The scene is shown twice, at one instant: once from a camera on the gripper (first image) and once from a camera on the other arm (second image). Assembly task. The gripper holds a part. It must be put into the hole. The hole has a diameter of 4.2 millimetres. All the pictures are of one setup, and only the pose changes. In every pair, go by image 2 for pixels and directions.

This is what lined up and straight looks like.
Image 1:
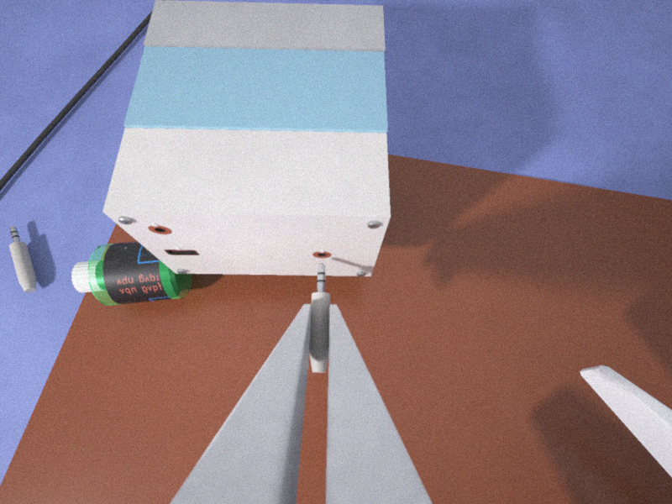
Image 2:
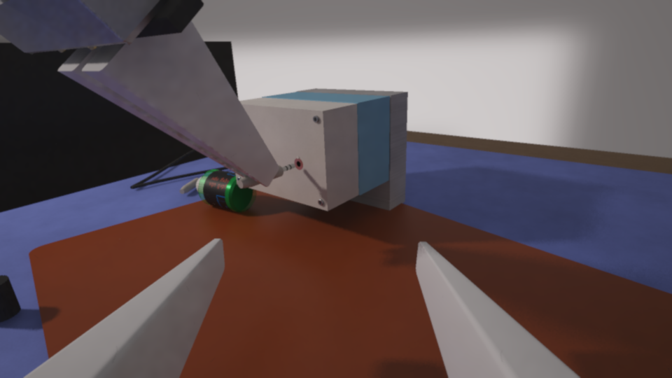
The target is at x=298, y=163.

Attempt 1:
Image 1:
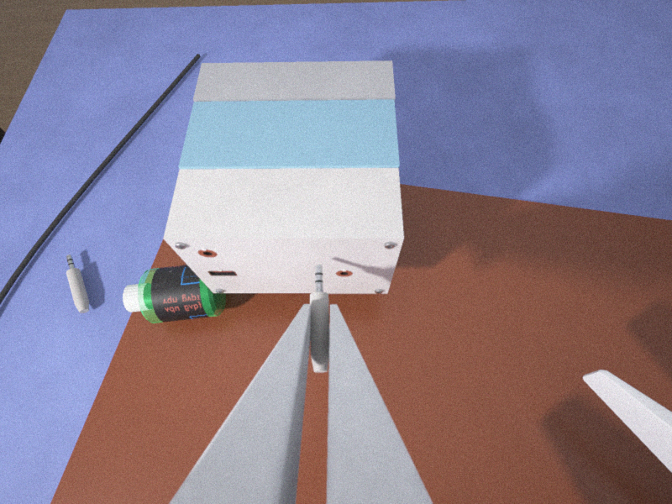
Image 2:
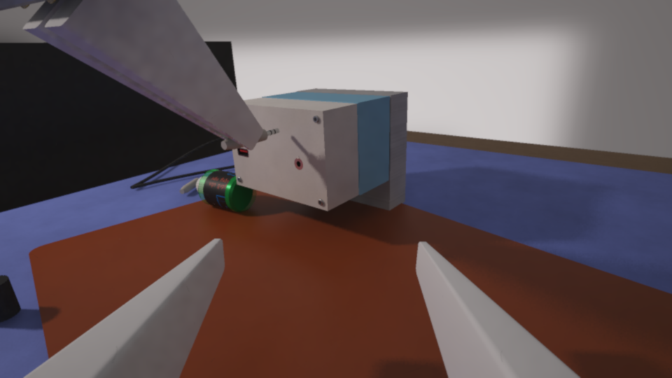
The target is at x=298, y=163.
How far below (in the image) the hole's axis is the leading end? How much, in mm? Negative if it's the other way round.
-26.4

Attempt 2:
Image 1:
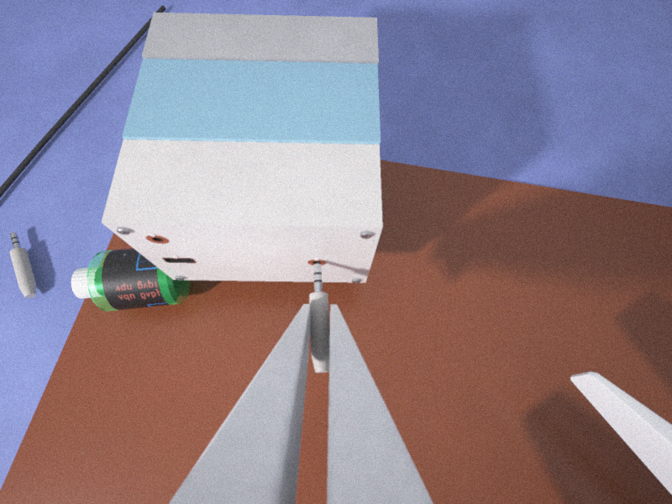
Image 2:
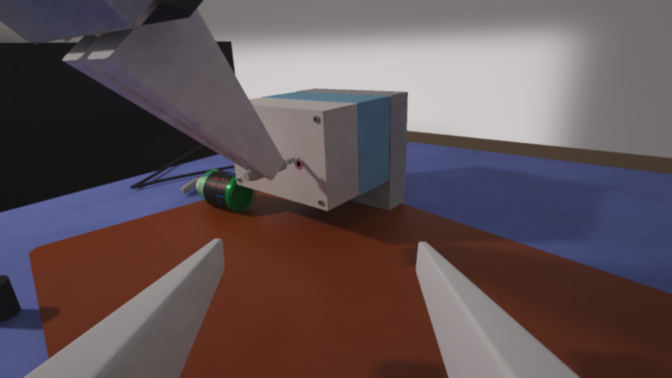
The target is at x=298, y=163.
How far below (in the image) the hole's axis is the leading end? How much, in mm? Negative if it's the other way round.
-3.8

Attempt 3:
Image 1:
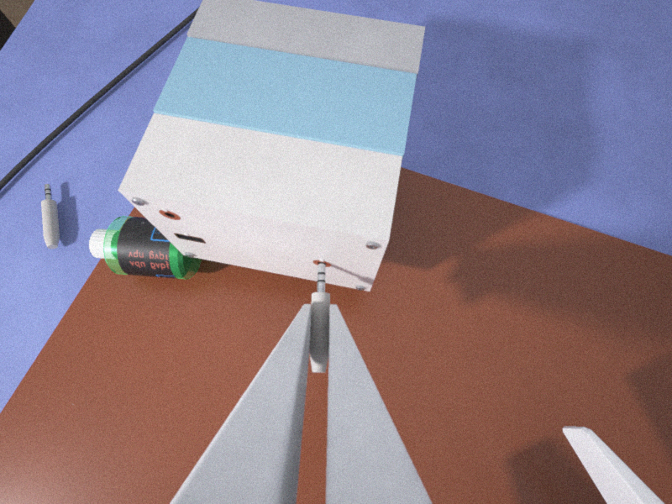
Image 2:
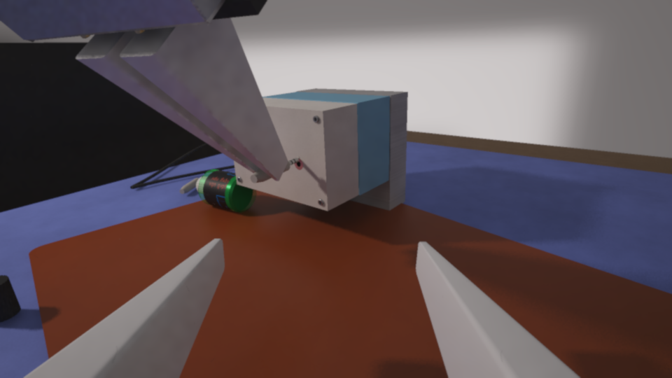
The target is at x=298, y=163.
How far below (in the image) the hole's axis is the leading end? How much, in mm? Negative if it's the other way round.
-3.1

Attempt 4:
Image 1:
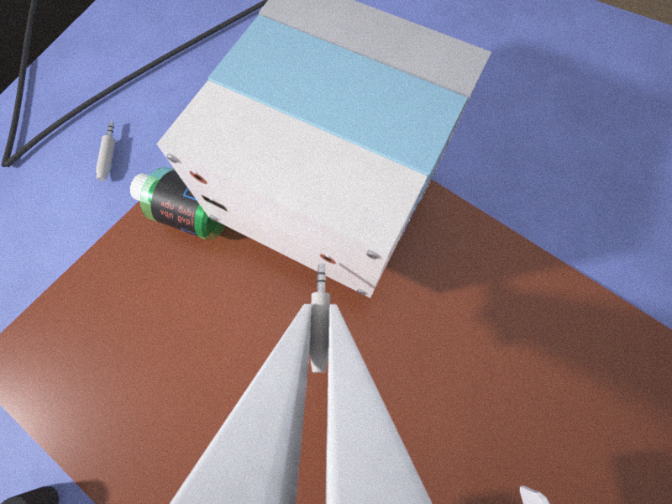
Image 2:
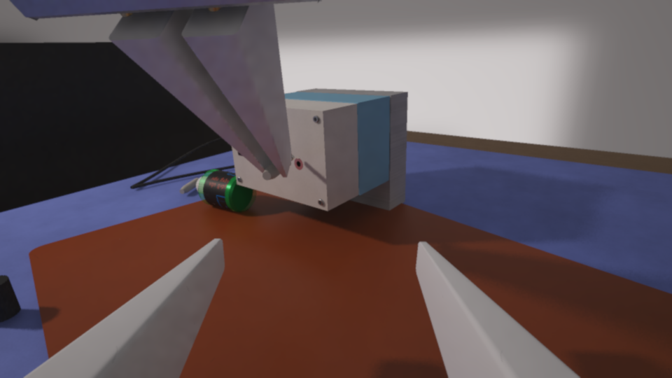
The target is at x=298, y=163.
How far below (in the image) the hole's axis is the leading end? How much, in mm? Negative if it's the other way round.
-6.0
